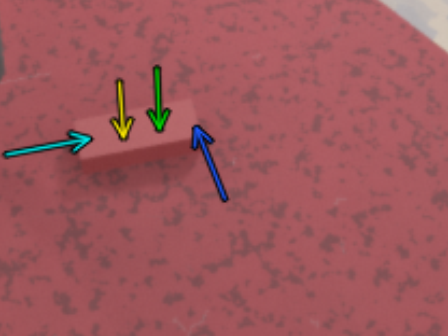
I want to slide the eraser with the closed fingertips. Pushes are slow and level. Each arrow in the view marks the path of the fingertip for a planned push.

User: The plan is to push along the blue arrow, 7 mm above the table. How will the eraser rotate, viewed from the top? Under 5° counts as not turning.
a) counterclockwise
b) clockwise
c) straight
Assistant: a
